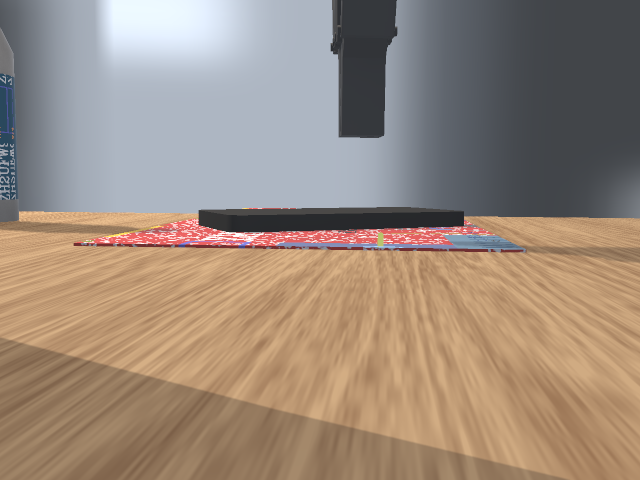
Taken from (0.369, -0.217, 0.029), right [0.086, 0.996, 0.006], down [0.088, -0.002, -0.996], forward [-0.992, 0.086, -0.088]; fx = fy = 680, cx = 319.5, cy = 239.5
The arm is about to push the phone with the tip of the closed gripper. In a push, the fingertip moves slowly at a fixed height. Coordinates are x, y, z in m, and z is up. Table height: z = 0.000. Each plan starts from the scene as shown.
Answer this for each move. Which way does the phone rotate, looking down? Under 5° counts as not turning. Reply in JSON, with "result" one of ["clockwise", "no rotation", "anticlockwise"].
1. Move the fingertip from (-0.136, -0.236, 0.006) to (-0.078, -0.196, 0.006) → {"result": "anticlockwise"}
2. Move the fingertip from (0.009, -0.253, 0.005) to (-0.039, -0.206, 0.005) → {"result": "no rotation"}
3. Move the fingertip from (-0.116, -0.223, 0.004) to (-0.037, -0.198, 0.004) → {"result": "anticlockwise"}
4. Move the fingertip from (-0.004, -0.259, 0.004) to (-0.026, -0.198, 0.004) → {"result": "anticlockwise"}
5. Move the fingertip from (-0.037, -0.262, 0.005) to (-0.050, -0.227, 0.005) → {"result": "no rotation"}
